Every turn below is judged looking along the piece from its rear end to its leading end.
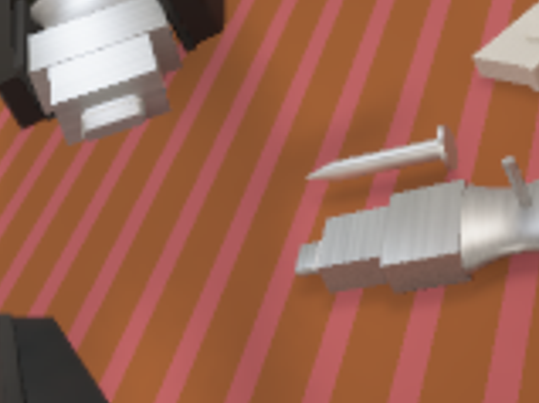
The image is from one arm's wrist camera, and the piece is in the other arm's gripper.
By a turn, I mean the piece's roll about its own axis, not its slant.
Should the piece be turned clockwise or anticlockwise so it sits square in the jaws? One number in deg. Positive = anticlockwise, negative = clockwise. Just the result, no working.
-9
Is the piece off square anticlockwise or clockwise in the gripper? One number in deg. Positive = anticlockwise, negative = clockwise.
9
